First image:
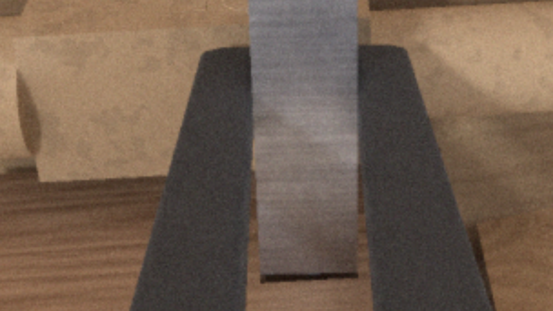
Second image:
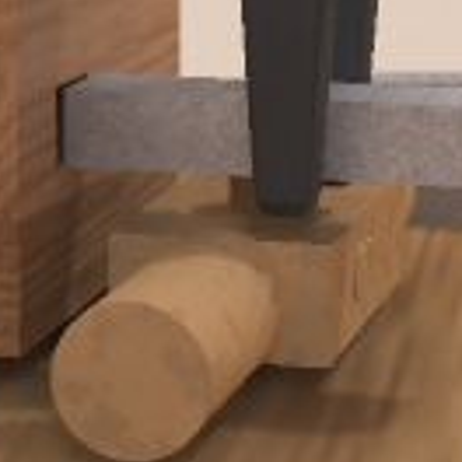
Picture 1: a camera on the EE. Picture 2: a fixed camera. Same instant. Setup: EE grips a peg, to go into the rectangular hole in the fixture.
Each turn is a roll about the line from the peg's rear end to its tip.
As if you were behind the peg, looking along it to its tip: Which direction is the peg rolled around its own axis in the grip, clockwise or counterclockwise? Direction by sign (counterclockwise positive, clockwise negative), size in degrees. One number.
0
